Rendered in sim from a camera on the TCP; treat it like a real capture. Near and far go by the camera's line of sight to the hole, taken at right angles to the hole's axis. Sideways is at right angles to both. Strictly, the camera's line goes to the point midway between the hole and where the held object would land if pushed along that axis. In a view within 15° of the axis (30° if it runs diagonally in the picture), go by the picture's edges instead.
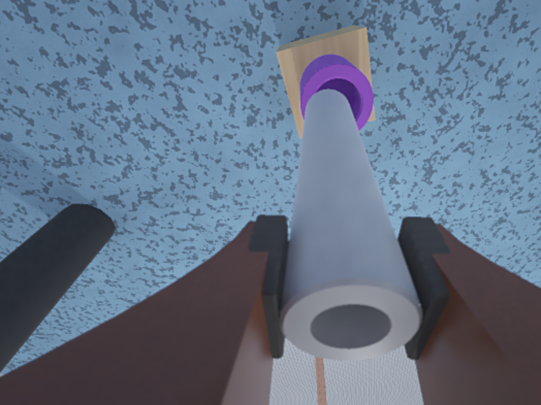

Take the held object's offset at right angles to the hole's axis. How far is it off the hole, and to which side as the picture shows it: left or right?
6.2 mm to the left
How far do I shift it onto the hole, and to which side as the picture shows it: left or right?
6.2 mm to the right
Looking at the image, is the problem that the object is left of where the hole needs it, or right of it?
It's left of it.
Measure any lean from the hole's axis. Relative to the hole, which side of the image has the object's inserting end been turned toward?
Right
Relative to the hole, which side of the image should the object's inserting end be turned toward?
Left
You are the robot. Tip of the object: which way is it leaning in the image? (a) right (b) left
a
